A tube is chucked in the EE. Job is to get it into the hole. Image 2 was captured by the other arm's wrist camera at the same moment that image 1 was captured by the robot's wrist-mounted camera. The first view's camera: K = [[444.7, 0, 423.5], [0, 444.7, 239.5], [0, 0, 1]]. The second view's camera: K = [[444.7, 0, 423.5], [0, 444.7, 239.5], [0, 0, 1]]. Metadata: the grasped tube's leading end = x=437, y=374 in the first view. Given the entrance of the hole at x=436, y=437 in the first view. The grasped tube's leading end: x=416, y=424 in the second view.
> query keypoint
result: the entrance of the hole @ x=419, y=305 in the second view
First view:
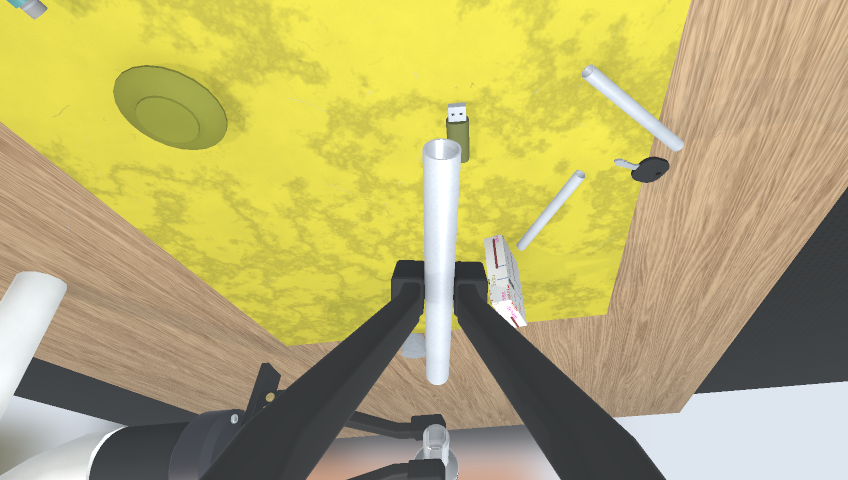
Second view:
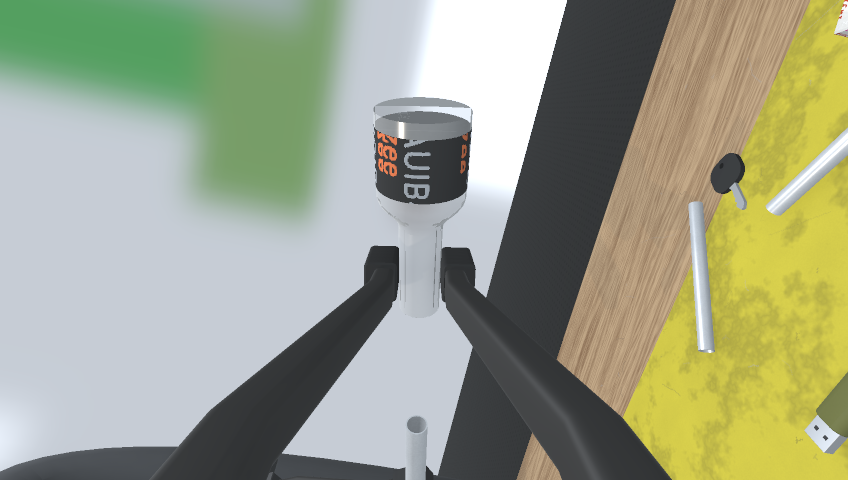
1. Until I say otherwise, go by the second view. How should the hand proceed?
It's lined up and straight, so guide it straight in.
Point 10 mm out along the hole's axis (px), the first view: x=436, y=428
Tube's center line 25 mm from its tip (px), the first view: x=438, y=339
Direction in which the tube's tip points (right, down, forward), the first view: [0.01, 0.71, 0.70]
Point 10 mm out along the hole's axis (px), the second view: x=418, y=328
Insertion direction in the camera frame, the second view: [0.02, -0.86, -0.52]
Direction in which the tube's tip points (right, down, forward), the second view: [0.02, -0.86, -0.52]
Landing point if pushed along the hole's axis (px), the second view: x=419, y=305
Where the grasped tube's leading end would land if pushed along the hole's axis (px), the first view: x=436, y=437
